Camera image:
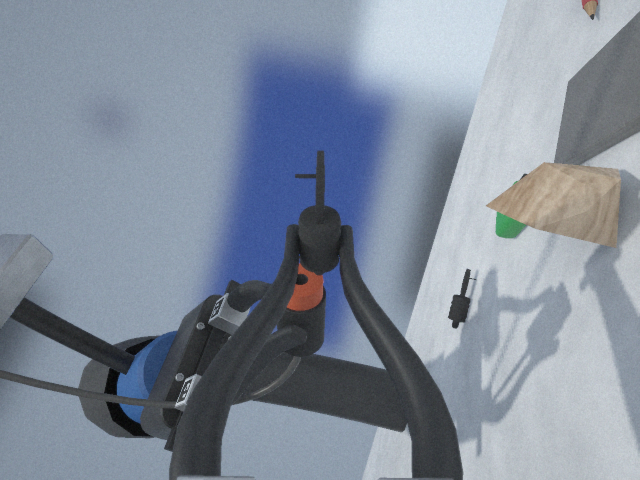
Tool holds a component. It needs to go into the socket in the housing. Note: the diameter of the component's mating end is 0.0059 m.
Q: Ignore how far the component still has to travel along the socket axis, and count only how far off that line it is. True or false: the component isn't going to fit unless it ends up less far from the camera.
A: False

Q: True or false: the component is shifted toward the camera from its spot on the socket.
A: True

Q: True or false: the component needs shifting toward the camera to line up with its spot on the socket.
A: False

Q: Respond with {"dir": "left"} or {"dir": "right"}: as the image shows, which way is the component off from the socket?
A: {"dir": "right"}

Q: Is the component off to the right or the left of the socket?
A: It's off to the right.

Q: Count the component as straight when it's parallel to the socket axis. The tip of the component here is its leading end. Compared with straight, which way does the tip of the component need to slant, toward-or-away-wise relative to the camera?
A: Toward the camera

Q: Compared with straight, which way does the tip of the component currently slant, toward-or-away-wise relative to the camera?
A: Away from the camera

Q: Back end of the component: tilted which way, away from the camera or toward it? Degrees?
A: Toward the camera, 2°
